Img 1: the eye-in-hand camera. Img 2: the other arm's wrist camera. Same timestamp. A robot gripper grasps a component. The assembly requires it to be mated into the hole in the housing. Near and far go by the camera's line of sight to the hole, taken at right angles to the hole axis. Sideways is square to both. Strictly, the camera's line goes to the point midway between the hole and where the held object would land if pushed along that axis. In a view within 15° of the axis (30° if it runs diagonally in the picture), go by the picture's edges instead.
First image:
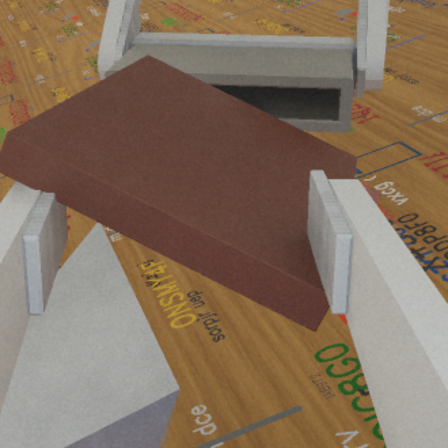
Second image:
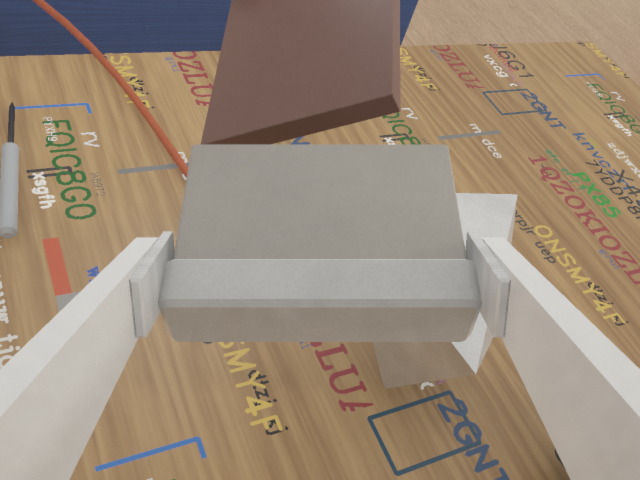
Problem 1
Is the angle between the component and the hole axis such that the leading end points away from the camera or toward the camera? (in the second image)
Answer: Away

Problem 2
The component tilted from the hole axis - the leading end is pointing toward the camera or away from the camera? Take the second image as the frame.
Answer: Away

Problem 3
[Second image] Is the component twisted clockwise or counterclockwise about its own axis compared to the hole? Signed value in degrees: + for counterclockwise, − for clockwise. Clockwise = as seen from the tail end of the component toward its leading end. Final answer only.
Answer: -23.5

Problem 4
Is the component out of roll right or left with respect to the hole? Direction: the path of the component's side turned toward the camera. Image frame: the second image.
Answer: Left

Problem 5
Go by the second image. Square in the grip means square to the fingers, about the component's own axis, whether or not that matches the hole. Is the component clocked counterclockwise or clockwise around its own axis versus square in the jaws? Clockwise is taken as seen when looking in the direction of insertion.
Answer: Clockwise

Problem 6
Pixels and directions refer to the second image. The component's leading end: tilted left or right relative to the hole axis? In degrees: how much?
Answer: 3.5° left

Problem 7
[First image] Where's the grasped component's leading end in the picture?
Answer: (246, 117)

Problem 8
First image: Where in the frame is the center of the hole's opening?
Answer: (226, 101)

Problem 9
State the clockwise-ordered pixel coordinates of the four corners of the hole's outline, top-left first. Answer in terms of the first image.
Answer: (116, 82), (340, 89), (338, 121), (117, 112)

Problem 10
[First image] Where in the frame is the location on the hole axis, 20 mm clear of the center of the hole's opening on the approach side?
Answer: (215, 124)

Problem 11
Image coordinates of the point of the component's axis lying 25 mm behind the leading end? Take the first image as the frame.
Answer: (227, 143)

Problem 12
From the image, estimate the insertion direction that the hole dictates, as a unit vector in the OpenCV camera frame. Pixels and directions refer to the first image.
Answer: [0.15, -0.36, 0.92]

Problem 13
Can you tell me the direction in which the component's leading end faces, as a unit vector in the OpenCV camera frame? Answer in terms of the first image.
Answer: [0.22, -0.30, 0.93]

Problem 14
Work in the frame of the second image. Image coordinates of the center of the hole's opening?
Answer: (319, 164)

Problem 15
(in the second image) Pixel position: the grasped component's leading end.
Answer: (296, 129)

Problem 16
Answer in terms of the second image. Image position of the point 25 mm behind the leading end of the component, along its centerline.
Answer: (303, 62)

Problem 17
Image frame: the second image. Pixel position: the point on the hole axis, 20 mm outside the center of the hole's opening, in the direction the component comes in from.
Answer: (319, 108)

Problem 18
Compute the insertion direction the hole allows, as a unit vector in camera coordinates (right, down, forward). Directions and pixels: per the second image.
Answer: [0.00, 0.80, -0.60]

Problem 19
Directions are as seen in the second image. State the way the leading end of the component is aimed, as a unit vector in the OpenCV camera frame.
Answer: [-0.06, 0.83, -0.55]

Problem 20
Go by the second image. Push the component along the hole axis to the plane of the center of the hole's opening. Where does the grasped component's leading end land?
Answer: (294, 165)

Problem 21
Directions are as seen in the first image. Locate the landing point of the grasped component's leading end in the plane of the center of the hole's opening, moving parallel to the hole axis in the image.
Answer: (251, 103)

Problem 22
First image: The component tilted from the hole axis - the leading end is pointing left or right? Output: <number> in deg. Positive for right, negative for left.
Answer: 4.6

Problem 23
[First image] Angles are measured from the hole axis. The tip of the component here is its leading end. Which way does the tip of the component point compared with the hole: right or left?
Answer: Right

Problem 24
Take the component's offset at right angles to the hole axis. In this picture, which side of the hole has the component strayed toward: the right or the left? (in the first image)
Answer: It has strayed toward the right.

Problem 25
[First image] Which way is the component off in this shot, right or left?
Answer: It's off to the right.
